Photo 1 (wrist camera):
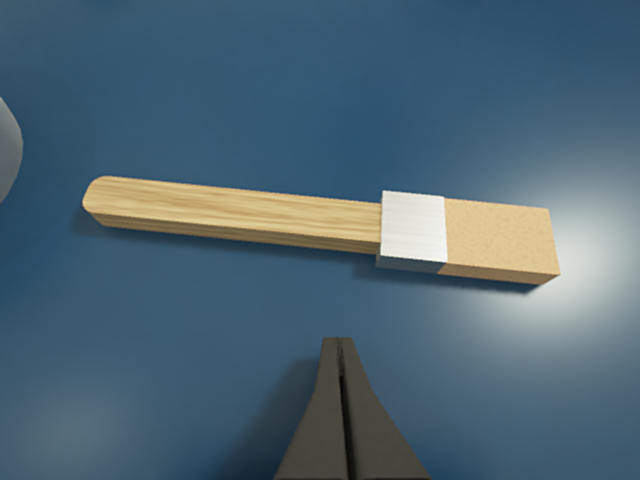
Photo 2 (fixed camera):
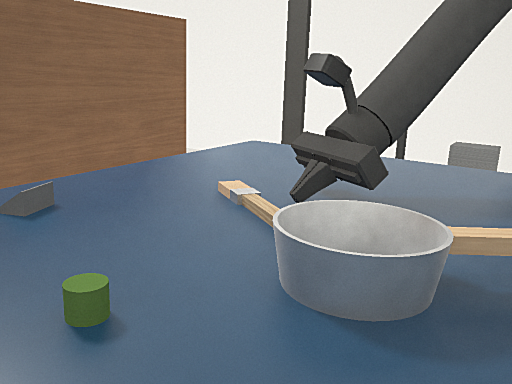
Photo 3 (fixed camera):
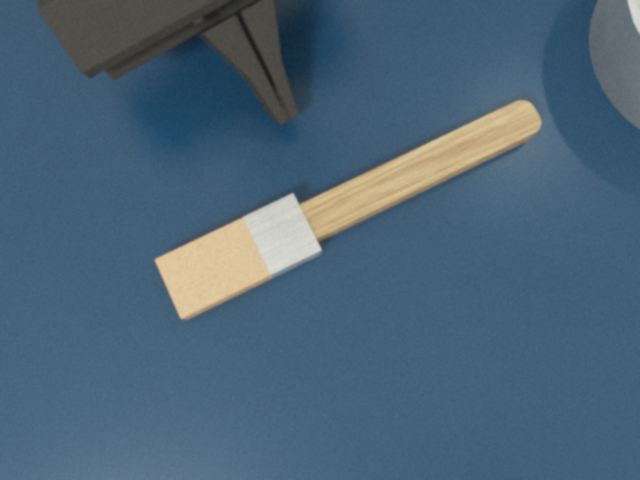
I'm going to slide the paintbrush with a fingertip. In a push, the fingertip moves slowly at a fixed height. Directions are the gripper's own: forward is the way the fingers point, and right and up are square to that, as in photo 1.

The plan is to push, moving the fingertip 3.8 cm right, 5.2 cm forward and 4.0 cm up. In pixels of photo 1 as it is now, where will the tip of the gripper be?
(418, 200)

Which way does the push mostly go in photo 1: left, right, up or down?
up

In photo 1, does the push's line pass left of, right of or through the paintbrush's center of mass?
Right of it

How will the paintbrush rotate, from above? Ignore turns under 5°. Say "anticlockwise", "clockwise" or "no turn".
anticlockwise
